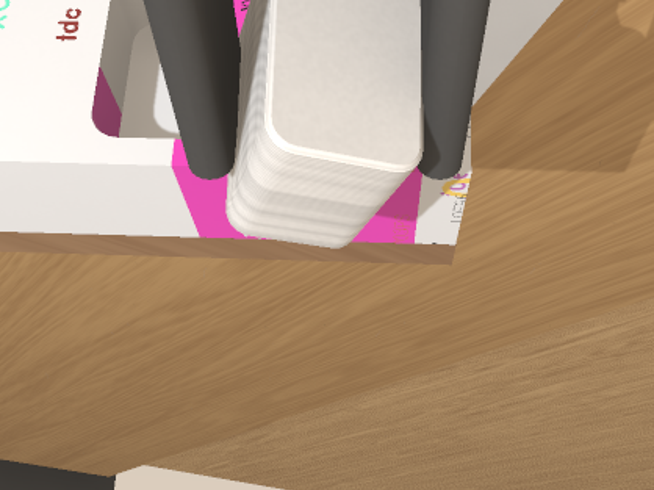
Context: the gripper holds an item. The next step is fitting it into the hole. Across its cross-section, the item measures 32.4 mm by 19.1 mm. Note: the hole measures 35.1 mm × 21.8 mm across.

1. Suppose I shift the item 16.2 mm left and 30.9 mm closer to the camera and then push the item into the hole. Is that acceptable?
Not yet. That move goes the wrong way. Tilt the item's tail end 17° left and 10° farther from the camera, pivoting on its leading end. Move the item 16.2 mm left and 30.9 mm farther from the camera. Then guide it straight in.
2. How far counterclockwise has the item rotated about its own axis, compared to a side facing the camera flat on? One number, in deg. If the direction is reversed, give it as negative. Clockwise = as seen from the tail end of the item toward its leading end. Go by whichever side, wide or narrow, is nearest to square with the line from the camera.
22
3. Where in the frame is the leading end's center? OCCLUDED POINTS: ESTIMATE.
[294, 140]
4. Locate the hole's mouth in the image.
[165, 49]
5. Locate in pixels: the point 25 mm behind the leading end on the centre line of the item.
[347, 39]
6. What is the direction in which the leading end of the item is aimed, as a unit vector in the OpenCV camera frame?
[-0.32, 0.21, 0.92]
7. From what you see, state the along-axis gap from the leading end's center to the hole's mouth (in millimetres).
11.2 mm
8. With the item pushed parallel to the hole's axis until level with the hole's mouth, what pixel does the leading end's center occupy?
[300, 181]
